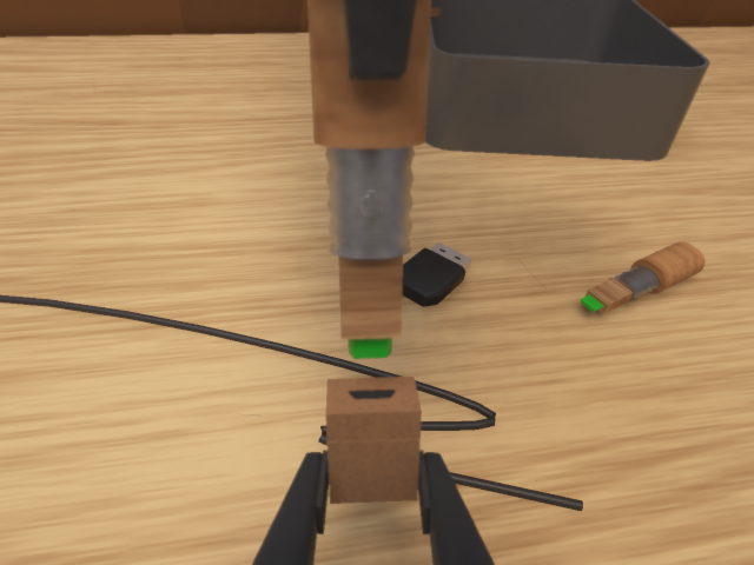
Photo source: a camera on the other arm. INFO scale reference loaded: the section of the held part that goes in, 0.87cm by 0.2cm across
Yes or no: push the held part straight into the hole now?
Yes. It's lined up and straight, so guide it straight in.
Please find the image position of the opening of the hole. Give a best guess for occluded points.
[372, 394]
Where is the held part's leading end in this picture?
[370, 355]
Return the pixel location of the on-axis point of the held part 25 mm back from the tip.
[370, 235]
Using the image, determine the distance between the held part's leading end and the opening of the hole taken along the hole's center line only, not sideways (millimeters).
9.3 mm
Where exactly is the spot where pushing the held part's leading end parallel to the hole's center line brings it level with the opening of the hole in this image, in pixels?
[370, 394]
